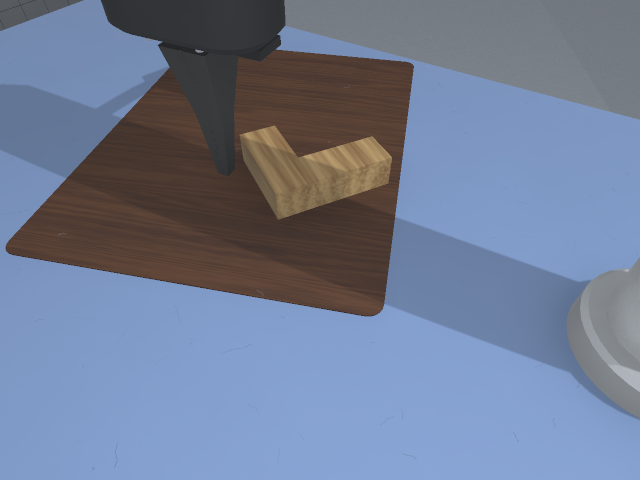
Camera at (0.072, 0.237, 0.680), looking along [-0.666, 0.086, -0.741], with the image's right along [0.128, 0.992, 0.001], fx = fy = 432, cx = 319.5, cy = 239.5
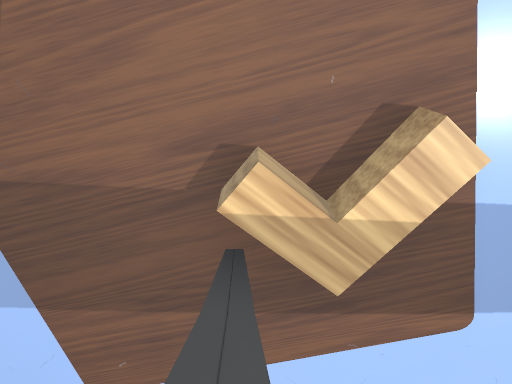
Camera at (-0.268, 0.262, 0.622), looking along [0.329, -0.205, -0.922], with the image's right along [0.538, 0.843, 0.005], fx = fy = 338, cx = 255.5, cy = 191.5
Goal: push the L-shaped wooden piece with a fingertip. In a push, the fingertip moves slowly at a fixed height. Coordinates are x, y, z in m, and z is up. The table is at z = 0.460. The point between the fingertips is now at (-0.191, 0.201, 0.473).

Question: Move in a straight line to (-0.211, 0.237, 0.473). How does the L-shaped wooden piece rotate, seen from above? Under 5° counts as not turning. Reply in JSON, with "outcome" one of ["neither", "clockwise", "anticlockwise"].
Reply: {"outcome": "clockwise"}

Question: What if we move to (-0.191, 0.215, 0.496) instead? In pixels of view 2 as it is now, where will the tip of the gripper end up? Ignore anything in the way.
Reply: (258, 268)

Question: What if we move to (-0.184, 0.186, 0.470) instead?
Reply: (220, 273)

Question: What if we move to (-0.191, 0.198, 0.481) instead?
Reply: (229, 266)
